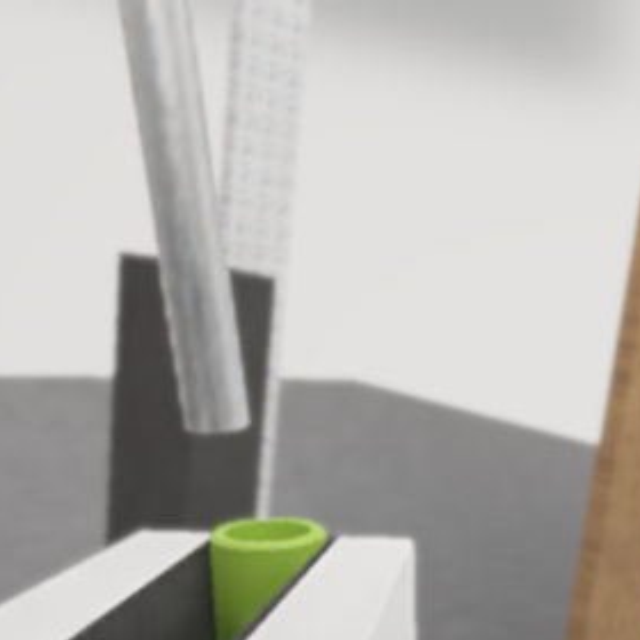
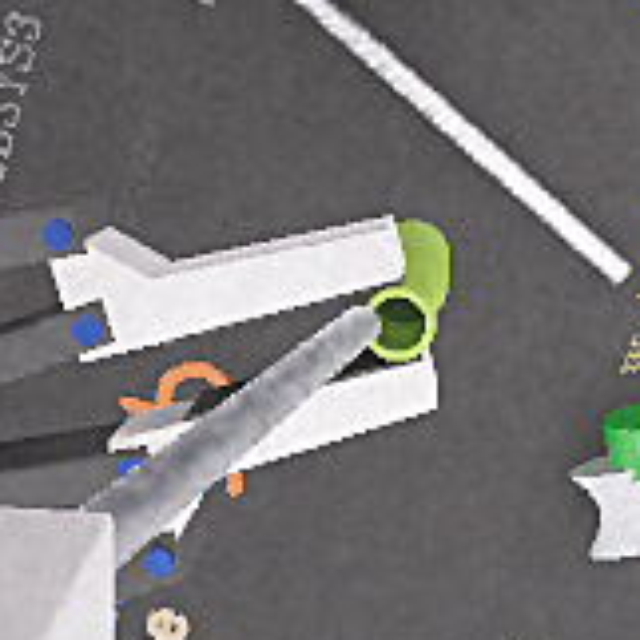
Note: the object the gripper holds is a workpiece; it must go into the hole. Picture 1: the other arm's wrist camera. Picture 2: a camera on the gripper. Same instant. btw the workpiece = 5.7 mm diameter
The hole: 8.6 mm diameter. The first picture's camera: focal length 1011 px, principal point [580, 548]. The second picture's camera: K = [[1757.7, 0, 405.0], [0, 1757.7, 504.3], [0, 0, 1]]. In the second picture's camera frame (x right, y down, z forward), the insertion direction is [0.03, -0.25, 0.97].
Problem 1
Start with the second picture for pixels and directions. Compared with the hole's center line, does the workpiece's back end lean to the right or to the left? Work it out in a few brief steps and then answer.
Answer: Tip at [361, 324]
50 mm back along its center line: [288, 384]
If it were straight, that would be at [338, 387]
The difference has a component of 50.1 px to the left
At about 8.43 px/mm, that's 50.1 / 8.43 = 5.9 mm
Its back end leans asin(5.9 / 50) = 7° that way, so its tip points to the right
Final answer: Left
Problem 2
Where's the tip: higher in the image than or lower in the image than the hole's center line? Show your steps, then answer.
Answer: Tip at [361, 324], hole at [397, 324]
Gap along the axis ≈ 11.4 mm
Pushed straight in, it lands at [365, 313]
Its miss has a component of 10.7 px toward the top of the picture
Scale that way ≈ 6.54 px/mm
Offset = 10.7 / 6.54 = 1.6 mm
Final answer: Higher
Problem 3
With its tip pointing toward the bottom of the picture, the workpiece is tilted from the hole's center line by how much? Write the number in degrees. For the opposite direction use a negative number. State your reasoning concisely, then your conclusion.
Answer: Tip at [361, 324]
50 mm back along its center line: [288, 384]
If it were straight, that would be at [338, 387]
The difference has a component of 2.7 px toward the top of the picture
At about 8.33 px/mm, that's 2.7 / 8.33 = 0.3 mm
Its back end leans asin(0.3 / 50) = 0° that way
Final answer: 0
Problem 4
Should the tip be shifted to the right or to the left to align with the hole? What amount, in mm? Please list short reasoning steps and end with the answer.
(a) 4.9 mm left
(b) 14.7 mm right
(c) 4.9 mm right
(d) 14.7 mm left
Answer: Tip at [361, 324], hole at [397, 324]
Gap along the axis ≈ 11.4 mm
Pushed straight in, it lands at [365, 313]
Its miss has a component of 32.4 px to the left
Scale that way ≈ 6.57 px/mm
Offset = 32.4 / 6.57 = 4.9 mm
Final answer: c
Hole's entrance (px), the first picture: [268, 531]
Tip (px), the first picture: [217, 425]
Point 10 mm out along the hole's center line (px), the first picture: [262, 433]
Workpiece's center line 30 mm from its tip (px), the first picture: [165, 75]
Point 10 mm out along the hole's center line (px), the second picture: [395, 334]
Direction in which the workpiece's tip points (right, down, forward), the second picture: [0.15, -0.24, 0.96]
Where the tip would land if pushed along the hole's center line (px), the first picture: [225, 541]
